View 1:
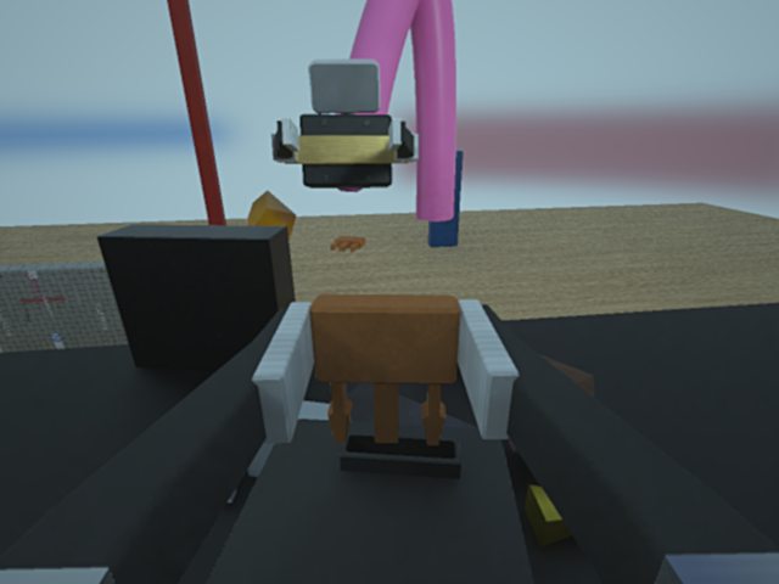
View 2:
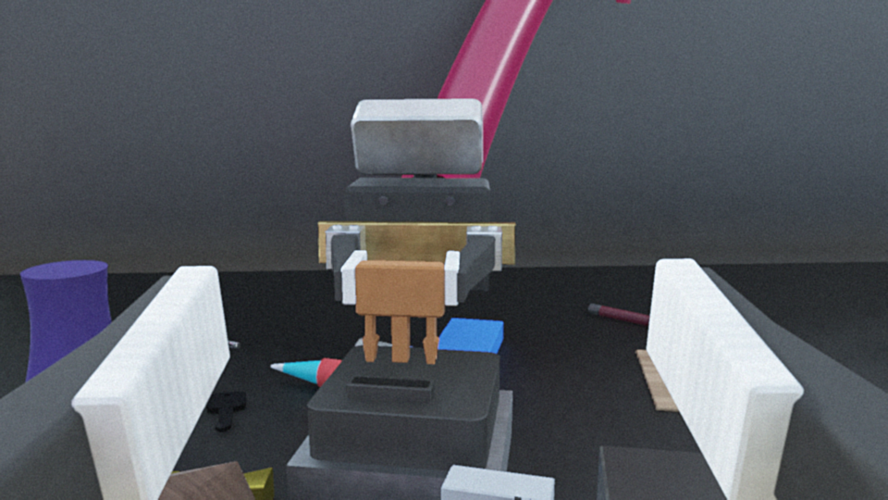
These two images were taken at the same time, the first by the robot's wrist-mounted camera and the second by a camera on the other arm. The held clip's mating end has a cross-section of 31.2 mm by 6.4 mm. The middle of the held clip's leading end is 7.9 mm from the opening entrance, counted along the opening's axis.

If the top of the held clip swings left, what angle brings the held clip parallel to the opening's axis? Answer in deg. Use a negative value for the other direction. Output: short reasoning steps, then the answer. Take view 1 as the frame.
Leading end at (386, 435)
30 mm back along its center line: (385, 340)
If it were straight, that would be at (385, 340)
The difference has a component of 0.0 px left
At about 4.05 px/mm, that's 0.0 / 4.05 = 0.0 mm
Its top leans asin(0.0 / 30) = 0° that way
So: 0
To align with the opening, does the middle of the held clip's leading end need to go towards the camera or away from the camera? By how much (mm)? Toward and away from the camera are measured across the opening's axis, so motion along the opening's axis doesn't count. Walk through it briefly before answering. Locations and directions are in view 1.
View 1: leading end at (386, 435), opening at (400, 446)
View 2: leading end at (401, 359), opening at (390, 382)
Let g be the gap along the axis, d the offset away from view 1's camera, and s the offset to the right in view 1
s ≈ -3.9 mm
In view 1 it looks 2.7 mm out along the axis: 0.72 g + 0.69 d + 0.01 s = 2.7
In view 2 it looks 8.8 mm out along the axis: 0.92 g - 0.39 d + 0.06 s = 8.8
Solving: g = 8.0 mm, d = -4.4 mm
So: 4.4 mm away
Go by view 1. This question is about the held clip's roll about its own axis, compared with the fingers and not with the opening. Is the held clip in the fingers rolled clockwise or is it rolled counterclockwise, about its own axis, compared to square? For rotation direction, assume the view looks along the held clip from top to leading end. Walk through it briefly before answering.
Across its leading end, its midline runs from (336, 434) to (438, 436)
Square in the fingers, that would run from (335, 436) to (437, 434)
So it's rolled about 3° clockwise
So: Clockwise
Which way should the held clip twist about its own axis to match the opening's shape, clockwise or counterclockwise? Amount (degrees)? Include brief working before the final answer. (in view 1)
Across its leading end, its midline runs from (336, 434) to (438, 436)
Matched to the opening, that would run from (336, 432) to (438, 438)
So it's rolled about 3° counterclockwise
So: 3 degrees clockwise
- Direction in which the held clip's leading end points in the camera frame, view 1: [0.01, 0.92, 0.39]
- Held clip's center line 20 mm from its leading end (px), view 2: (400, 313)
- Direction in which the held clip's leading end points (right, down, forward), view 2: [0.00, 0.98, 0.22]
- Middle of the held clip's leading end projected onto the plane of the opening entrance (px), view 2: (401, 378)
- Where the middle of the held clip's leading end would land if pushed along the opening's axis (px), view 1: (387, 457)
